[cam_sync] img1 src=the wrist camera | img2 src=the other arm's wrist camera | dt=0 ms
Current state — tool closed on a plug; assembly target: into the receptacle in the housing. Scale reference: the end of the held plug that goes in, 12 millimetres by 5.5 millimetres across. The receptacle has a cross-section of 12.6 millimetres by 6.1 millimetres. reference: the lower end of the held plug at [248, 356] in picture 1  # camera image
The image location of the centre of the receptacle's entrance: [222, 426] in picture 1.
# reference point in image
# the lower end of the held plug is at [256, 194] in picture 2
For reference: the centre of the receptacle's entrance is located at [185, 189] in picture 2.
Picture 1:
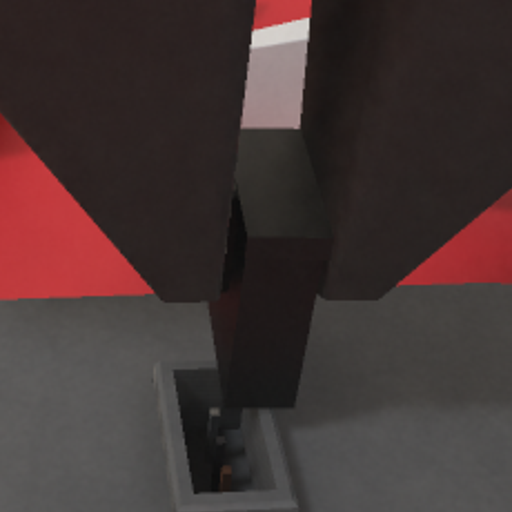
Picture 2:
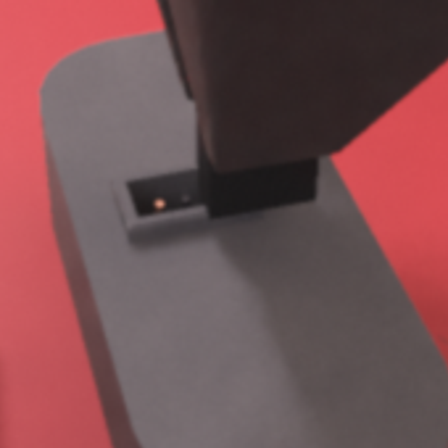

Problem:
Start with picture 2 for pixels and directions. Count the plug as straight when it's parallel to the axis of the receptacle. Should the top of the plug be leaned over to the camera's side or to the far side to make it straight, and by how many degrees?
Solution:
To the far side, 2 degrees.
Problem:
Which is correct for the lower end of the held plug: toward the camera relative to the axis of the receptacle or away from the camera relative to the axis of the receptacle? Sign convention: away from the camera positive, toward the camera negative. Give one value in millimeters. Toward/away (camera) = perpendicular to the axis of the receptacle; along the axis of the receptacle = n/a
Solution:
-1.0
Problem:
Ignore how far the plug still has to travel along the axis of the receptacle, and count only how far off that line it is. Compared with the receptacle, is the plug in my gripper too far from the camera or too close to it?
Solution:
It's too close to the camera.
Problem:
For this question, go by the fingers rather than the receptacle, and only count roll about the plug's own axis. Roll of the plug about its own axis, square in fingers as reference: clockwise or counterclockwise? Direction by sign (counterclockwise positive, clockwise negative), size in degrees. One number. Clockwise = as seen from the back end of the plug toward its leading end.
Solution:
0
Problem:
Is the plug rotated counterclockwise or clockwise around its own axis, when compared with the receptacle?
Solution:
Clockwise
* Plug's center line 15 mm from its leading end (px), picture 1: [270, 211]
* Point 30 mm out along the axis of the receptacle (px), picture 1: [255, 88]
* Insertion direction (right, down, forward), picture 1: [-0.02, 0.84, 0.55]
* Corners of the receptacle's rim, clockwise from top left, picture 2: [124, 181], [231, 161], [247, 197], [137, 218]
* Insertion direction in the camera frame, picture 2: [0.08, 0.77, 0.64]
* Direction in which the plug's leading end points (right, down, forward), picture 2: [0.10, 0.75, 0.66]
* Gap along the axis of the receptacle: 0.4 mm
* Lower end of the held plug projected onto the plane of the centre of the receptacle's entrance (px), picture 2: [256, 197]
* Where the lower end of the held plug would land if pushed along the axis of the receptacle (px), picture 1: [248, 359]
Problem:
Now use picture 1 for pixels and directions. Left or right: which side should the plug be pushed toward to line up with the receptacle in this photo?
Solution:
left
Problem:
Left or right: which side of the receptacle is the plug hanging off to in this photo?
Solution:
right
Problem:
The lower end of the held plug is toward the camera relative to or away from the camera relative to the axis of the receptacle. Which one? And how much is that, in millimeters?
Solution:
Away, 7.8 mm
